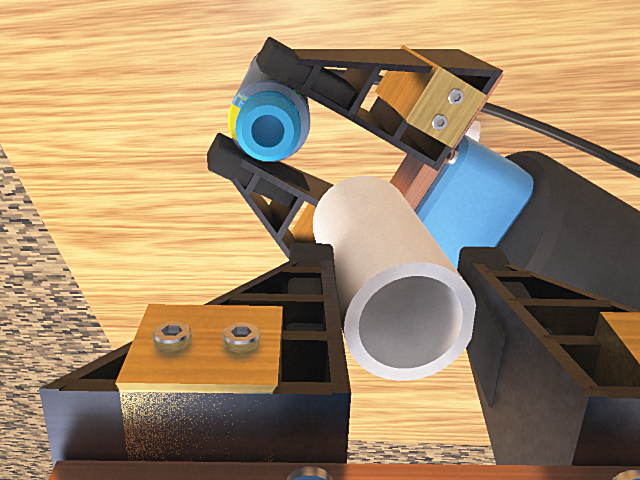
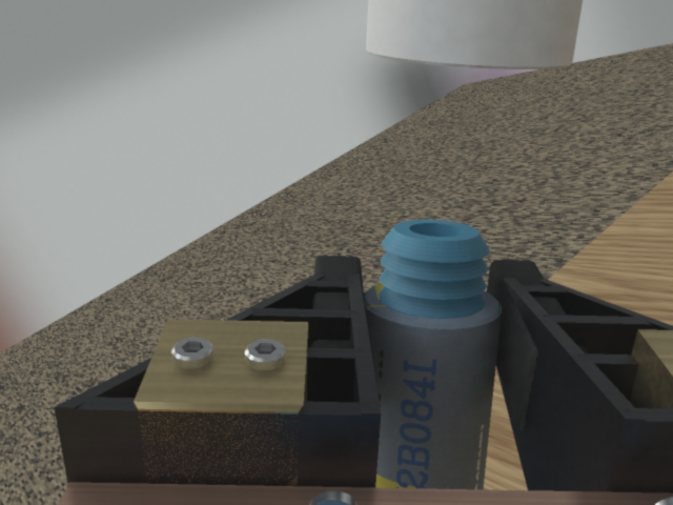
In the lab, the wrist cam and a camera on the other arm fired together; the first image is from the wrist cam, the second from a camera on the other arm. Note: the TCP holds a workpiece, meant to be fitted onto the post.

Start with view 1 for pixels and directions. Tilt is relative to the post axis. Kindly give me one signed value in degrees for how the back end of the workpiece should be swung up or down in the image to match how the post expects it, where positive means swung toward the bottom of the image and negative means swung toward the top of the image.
-2°

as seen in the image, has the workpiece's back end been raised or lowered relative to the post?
it's been lowered.
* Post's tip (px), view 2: (436, 229)
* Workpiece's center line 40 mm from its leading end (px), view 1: (399, 300)

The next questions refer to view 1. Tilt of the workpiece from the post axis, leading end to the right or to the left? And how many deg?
Left, 5°

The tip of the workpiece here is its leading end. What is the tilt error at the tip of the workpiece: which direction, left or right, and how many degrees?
Left, 5°
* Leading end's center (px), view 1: (361, 221)

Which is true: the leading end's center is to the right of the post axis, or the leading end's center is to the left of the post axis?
Right

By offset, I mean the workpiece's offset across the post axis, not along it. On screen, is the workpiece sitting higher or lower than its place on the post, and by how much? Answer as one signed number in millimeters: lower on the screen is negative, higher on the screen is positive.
-16 mm

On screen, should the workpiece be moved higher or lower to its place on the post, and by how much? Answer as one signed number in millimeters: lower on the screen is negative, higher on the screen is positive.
+16 mm
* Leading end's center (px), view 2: (466, 57)
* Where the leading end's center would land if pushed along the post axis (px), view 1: (351, 188)
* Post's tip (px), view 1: (267, 131)
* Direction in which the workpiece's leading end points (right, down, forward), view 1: [-0.12, -0.39, 0.91]
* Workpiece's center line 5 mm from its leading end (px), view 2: (471, 11)
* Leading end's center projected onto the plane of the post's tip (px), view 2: (448, 284)
